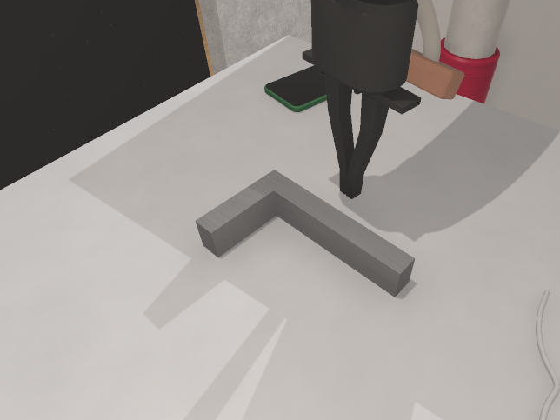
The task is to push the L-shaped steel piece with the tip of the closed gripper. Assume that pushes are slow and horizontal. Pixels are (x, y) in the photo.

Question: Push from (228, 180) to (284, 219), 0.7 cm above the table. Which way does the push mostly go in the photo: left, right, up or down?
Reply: right

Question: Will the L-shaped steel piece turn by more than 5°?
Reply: No
